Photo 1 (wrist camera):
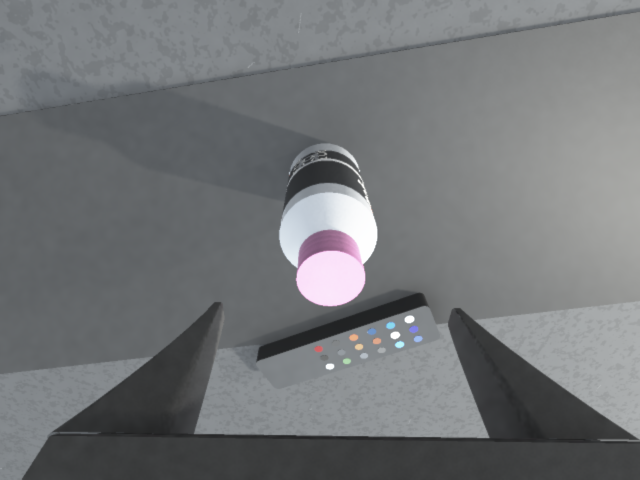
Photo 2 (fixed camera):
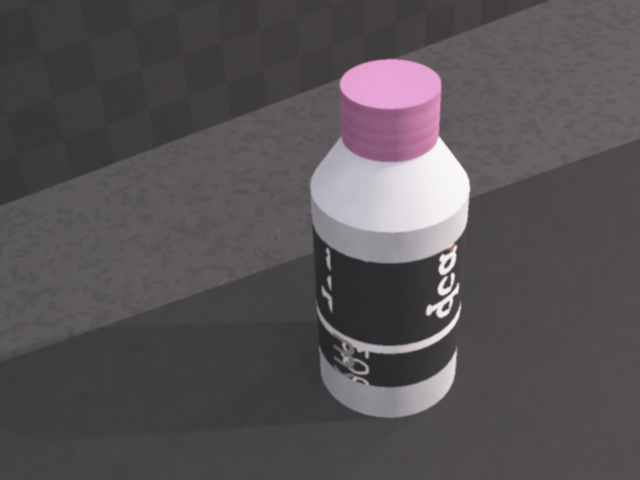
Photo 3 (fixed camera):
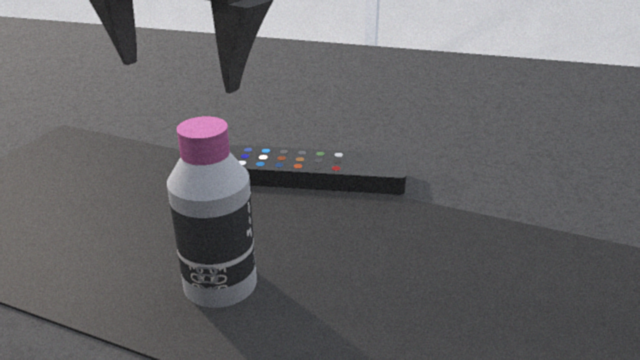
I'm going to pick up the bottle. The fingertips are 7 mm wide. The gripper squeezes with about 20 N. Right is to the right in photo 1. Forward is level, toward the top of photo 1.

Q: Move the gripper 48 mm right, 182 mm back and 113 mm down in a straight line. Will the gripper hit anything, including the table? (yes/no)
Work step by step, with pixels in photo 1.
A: Path of the gripper's tip: (337, 313) to (382, 384)
Height above the table: 146 mm to 34 mm
Nothing is in the way.
Answer: no
